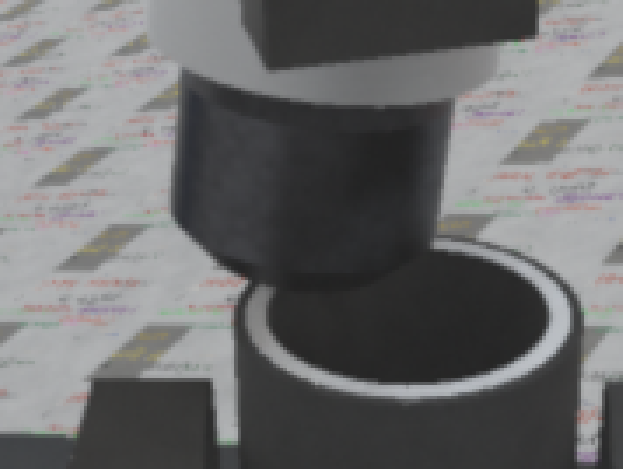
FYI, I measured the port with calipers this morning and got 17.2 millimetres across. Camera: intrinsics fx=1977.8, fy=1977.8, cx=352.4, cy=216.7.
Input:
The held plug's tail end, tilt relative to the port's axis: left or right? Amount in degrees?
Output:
Right, 7.0°

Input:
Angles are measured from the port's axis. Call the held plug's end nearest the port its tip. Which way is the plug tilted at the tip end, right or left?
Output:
Left
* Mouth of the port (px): (408, 312)

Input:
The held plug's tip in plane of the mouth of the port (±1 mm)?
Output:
Yes

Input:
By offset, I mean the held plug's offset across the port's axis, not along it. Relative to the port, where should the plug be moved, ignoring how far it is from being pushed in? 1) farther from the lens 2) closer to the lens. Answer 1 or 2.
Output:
2

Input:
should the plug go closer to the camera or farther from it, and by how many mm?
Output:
closer to the camera, 6.4 mm
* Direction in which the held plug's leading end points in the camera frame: [-0.11, 0.91, 0.40]
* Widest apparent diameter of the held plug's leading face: 186 px
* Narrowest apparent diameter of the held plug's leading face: 79 px

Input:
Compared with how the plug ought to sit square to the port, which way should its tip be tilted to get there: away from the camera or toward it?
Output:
Away from the camera

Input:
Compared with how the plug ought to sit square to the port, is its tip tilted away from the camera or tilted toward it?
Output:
Toward it
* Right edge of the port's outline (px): (550, 310)
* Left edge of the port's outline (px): (265, 313)
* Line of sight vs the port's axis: 60.7°
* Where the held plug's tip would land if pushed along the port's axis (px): (300, 263)
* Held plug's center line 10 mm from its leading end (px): (316, 102)
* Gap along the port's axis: 0.9 mm
